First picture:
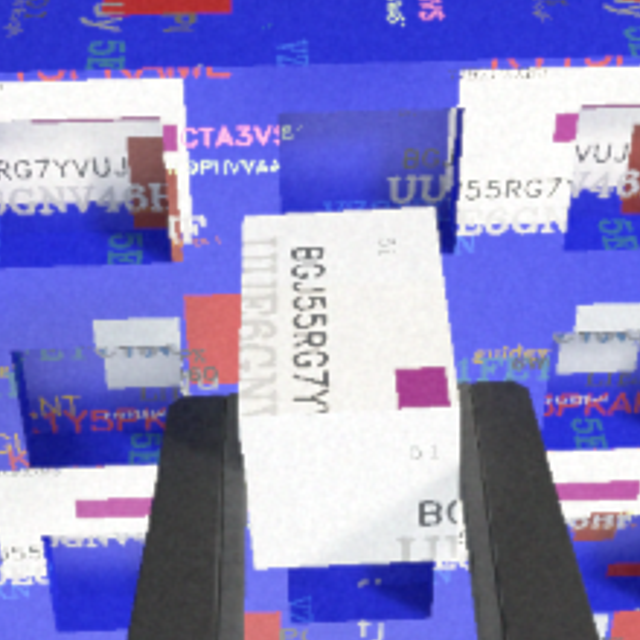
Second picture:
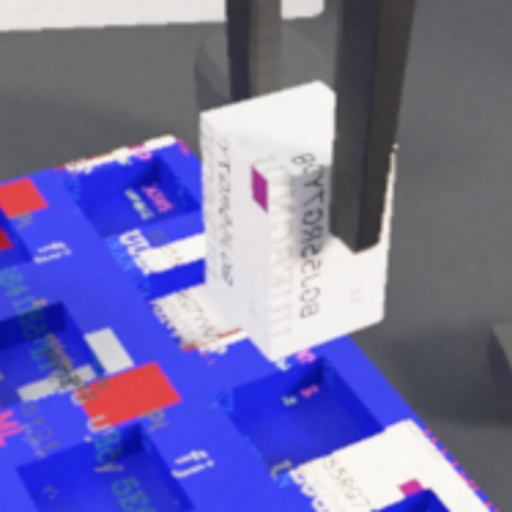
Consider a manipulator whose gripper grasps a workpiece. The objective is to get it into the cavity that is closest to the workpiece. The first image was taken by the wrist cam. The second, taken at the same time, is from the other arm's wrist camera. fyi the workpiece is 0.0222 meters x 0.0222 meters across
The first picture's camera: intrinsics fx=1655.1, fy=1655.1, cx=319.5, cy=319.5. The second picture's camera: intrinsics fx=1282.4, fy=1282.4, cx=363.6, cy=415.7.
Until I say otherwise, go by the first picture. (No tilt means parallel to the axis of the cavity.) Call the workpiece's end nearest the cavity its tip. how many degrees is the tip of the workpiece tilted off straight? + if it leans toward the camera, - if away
-1.6°
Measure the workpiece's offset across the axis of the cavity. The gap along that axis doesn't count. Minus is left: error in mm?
-5 mm
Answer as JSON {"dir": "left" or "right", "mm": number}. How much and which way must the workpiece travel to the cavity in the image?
{"dir": "right", "mm": 5}
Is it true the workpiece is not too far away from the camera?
Yes
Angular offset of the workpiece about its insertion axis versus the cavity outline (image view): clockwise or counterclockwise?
counterclockwise
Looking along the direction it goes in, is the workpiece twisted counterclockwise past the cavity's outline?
Yes.
